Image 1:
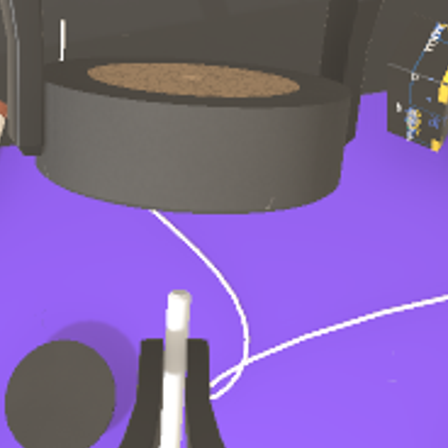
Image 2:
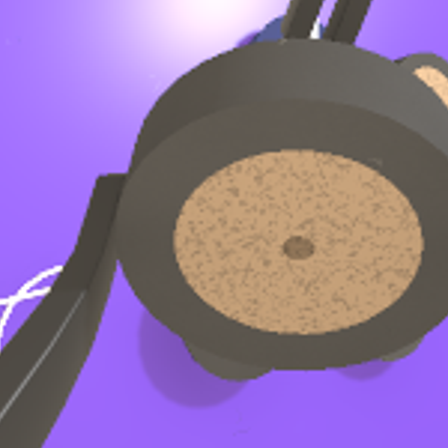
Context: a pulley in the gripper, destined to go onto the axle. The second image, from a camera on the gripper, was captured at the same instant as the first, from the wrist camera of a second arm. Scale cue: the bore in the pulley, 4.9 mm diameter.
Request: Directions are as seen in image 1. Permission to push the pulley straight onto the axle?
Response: Yes. It's lined up and straight, so push it straight on.
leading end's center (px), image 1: [187, 168]
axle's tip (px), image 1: [179, 292]
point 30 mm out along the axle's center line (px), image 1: [189, 137]
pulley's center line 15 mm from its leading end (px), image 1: [193, 85]
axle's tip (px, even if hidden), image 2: [304, 92]
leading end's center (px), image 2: [301, 177]
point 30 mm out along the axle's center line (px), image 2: [300, 201]
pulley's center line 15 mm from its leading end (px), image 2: [298, 242]
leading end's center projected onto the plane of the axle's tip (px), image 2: [304, 92]
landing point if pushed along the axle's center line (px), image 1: [179, 292]

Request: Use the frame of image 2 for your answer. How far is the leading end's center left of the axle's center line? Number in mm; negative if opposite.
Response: 0.0
